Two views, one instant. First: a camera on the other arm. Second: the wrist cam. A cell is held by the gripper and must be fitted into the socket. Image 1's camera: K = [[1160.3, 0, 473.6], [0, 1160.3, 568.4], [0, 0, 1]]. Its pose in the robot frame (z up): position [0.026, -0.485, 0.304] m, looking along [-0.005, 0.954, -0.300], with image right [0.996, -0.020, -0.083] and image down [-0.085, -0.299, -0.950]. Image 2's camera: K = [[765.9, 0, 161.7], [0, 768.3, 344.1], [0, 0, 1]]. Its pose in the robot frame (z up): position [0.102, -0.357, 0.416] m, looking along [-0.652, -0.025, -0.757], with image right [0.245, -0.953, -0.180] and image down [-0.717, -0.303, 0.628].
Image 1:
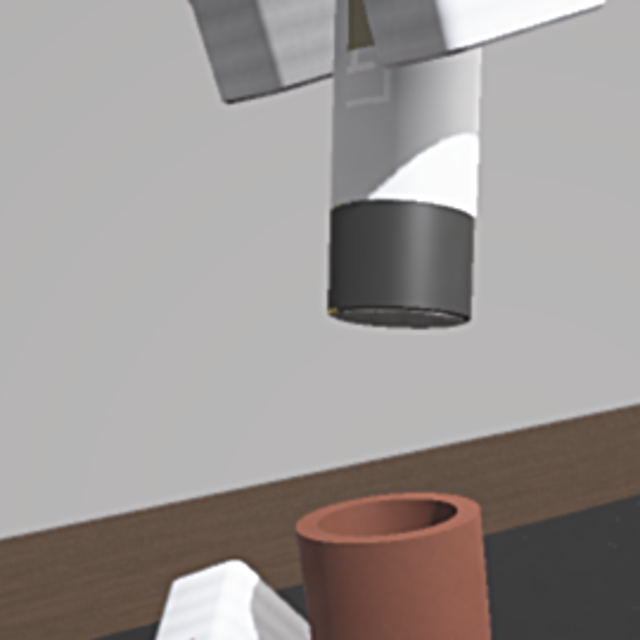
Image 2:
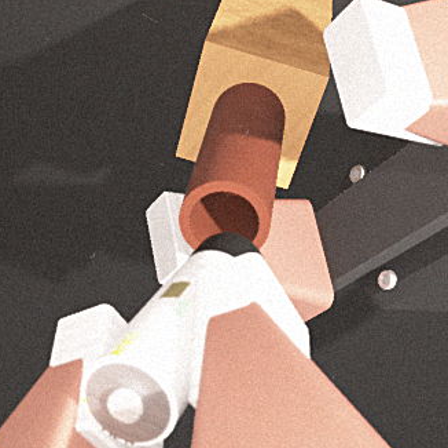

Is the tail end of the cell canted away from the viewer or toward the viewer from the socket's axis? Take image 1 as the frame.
Away
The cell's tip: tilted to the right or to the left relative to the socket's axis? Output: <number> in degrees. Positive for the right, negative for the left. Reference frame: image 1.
-8
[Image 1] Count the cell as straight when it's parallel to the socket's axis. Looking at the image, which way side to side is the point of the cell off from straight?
Left
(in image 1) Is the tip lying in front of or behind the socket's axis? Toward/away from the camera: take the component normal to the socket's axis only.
In front
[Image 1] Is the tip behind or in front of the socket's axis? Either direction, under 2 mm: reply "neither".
In front
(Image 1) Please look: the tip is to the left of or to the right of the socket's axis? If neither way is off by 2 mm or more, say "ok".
Right
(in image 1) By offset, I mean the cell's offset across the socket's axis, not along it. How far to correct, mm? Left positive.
3.2 mm
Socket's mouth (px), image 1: (388, 516)
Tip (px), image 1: (399, 320)
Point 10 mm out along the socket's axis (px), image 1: (378, 423)
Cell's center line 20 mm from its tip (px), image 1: (405, 113)
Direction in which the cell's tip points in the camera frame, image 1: [-0.04, 1.00, 0.08]
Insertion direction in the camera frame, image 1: [0.08, 0.95, 0.30]
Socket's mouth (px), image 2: (224, 223)
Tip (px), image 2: (229, 267)
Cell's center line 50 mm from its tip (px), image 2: (127, 403)
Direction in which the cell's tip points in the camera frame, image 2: [0.35, -0.45, 0.82]
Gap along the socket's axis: 20.6 mm
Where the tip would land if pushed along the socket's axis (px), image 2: (240, 213)
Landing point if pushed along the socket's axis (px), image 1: (419, 520)
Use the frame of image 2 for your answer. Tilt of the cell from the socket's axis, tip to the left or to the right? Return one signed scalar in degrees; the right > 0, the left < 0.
+12
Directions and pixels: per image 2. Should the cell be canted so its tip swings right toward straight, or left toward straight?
Left
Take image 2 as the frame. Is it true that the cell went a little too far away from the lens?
No
